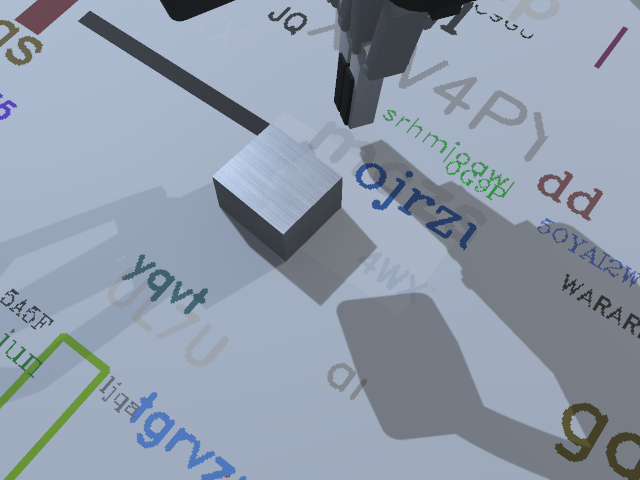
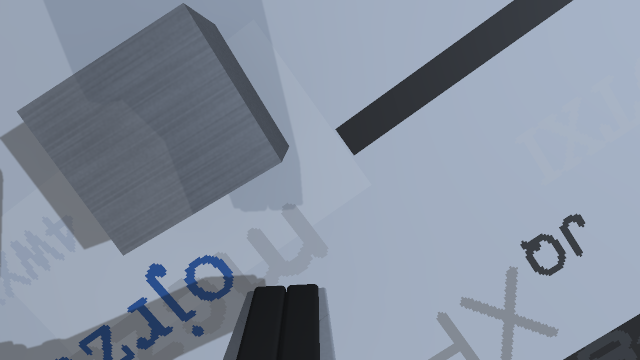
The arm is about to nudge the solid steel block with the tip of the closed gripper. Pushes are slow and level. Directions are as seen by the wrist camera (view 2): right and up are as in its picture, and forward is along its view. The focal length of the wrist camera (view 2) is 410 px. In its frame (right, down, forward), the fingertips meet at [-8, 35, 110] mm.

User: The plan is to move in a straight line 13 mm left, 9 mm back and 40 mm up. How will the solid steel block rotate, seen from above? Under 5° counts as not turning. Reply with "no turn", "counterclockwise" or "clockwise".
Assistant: counterclockwise

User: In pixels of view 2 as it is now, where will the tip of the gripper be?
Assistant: [231, 158]

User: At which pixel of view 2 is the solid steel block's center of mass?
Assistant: [172, 131]

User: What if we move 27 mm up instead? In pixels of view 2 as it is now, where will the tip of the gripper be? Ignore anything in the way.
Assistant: [288, 211]

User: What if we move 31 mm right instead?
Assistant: [403, 310]
